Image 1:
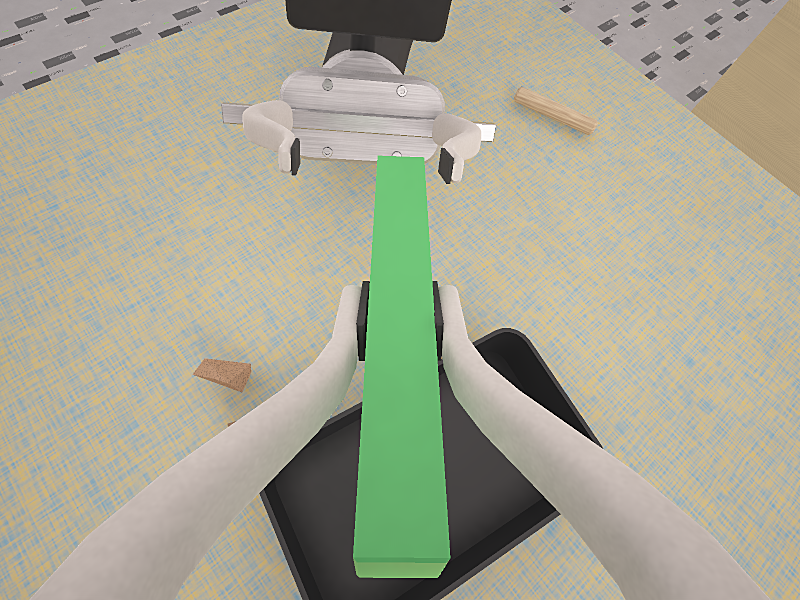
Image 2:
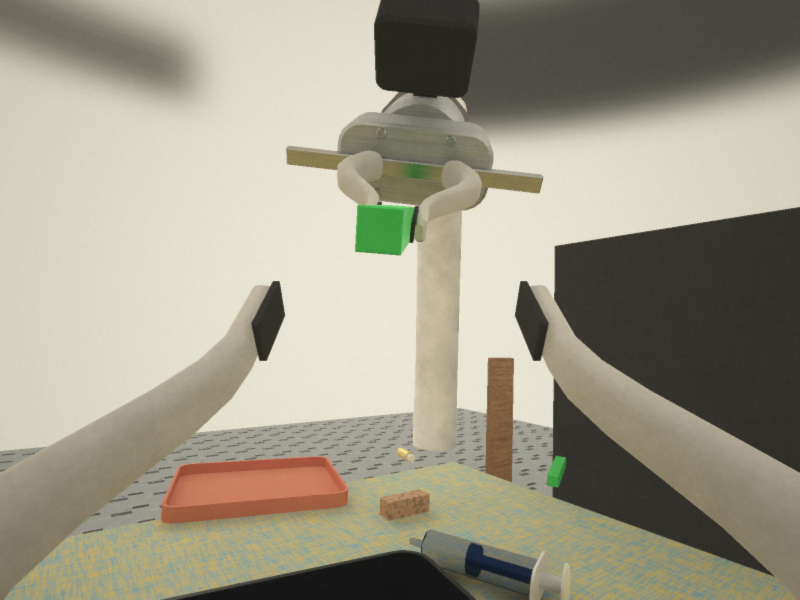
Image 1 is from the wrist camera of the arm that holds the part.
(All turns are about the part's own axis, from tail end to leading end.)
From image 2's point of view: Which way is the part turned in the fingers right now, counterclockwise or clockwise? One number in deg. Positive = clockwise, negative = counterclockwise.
-2

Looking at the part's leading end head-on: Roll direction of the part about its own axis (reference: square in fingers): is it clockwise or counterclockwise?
Counterclockwise
